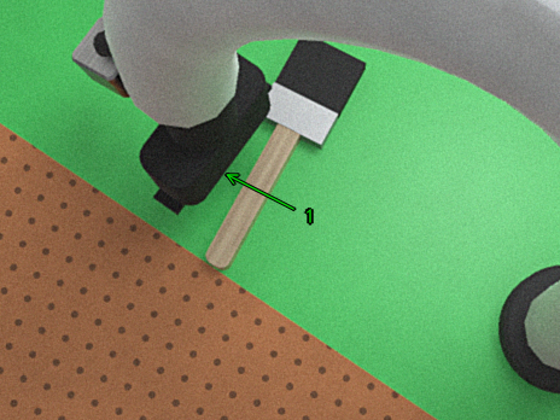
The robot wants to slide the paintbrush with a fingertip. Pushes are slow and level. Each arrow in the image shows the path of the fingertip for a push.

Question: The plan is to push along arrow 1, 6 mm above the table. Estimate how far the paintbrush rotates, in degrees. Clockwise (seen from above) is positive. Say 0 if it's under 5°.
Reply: 23
